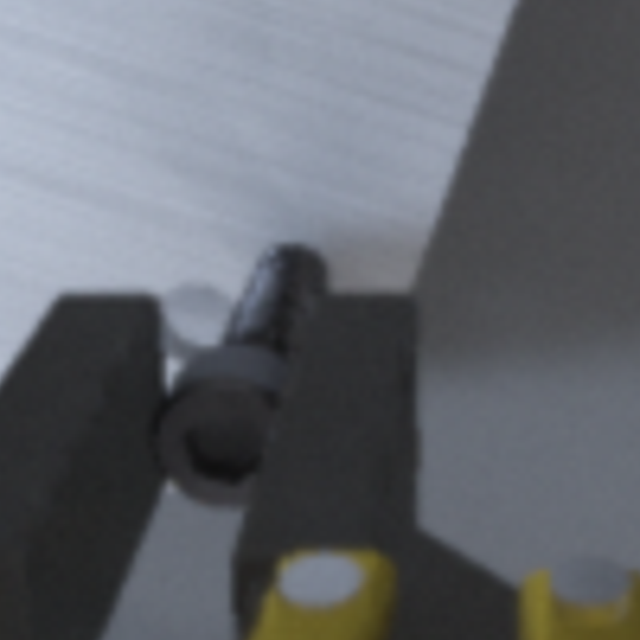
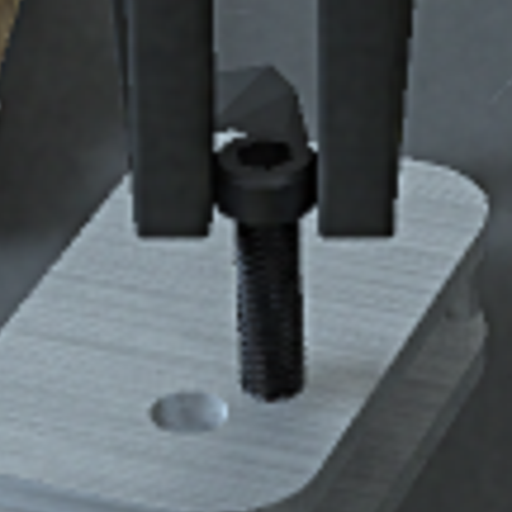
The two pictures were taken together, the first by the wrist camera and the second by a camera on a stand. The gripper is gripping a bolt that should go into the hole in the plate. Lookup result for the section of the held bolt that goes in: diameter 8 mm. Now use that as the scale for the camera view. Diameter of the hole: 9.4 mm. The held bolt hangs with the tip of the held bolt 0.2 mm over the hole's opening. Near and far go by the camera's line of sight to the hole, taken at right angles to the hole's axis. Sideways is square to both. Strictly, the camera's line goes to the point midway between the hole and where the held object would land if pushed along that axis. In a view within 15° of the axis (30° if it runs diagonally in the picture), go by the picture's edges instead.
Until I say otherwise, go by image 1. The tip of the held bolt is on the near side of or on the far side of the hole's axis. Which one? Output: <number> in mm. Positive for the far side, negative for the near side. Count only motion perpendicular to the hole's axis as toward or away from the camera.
-9
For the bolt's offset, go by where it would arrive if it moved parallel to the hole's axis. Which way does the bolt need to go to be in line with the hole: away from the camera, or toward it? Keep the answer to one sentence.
It needs to go away from the camera.
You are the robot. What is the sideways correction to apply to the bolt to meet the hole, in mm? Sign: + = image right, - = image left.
-7 mm
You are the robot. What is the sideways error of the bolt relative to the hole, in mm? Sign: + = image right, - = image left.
+7 mm
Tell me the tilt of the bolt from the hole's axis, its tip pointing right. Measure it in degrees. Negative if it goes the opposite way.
1
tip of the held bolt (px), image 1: [292, 276]
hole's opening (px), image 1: [197, 325]
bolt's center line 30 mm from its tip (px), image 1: [229, 437]
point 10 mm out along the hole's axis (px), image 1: [174, 374]
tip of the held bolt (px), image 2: [273, 385]
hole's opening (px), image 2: [188, 412]
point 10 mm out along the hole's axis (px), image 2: [186, 341]
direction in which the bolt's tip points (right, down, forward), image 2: [0.06, 0.78, 0.63]
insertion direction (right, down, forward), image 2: [0.04, 0.78, 0.62]
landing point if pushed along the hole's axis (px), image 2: [273, 386]
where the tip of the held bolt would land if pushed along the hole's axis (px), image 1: [293, 276]
